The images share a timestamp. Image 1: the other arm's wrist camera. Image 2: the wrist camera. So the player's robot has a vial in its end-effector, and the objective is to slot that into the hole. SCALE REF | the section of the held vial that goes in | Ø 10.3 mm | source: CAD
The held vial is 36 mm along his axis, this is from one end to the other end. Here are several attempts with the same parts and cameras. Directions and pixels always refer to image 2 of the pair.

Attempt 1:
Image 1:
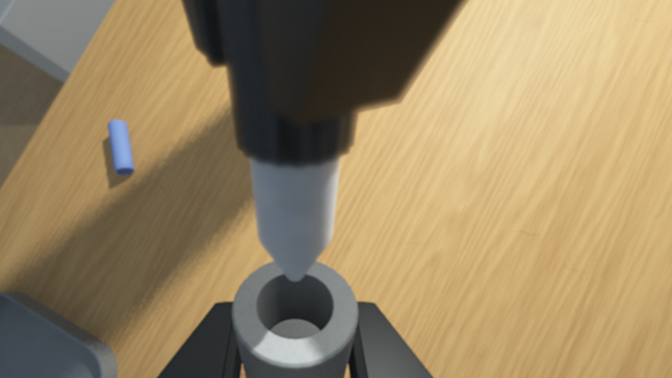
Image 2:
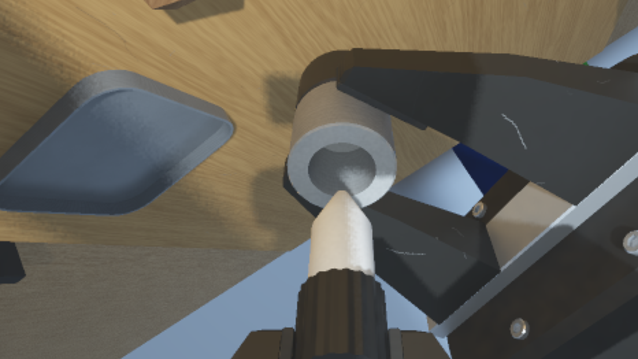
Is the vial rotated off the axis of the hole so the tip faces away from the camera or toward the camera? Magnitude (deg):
0 degrees

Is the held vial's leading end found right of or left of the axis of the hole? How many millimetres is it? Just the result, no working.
0 mm

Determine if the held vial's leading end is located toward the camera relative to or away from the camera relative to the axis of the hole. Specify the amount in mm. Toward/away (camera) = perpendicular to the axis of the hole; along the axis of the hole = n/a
0 mm
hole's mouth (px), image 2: (342, 171)
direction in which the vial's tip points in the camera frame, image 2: [0.01, -0.65, 0.76]

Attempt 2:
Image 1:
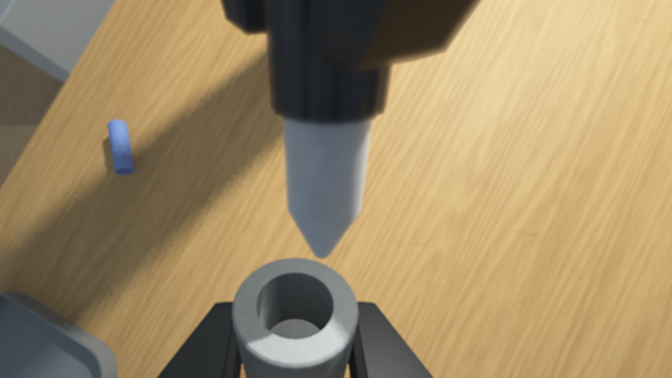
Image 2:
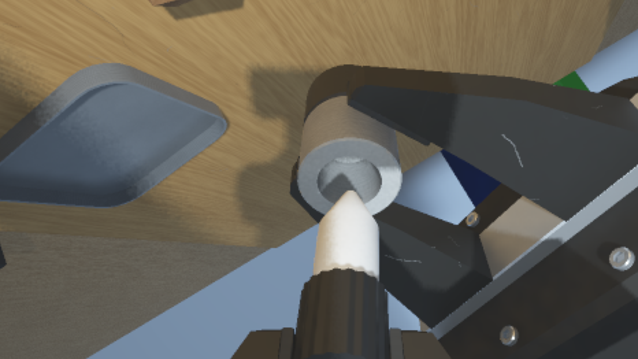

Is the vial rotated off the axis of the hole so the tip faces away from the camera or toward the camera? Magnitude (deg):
0 degrees

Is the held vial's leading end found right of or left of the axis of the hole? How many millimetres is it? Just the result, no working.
0 mm

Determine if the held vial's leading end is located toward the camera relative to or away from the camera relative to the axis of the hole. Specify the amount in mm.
toward, 5 mm
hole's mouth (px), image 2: (349, 182)
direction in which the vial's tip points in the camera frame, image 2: [0.06, -0.65, 0.76]
